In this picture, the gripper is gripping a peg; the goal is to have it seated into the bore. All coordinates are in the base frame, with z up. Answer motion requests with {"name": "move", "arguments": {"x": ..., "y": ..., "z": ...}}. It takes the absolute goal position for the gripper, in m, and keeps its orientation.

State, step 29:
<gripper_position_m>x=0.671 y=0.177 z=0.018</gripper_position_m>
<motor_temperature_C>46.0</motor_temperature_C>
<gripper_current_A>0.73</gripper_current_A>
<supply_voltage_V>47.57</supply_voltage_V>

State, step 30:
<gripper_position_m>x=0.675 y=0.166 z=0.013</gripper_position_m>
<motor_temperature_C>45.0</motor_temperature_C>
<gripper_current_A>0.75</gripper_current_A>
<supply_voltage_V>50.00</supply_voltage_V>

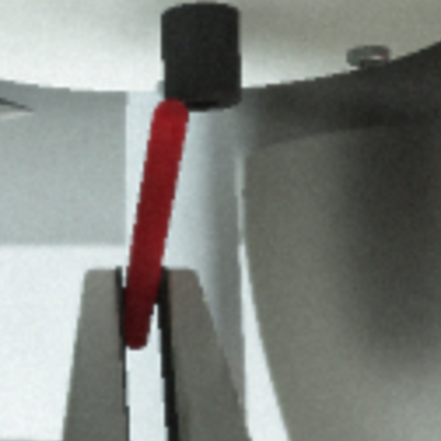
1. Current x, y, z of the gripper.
x=0.675 y=0.166 z=0.013
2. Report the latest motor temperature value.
45.0 C
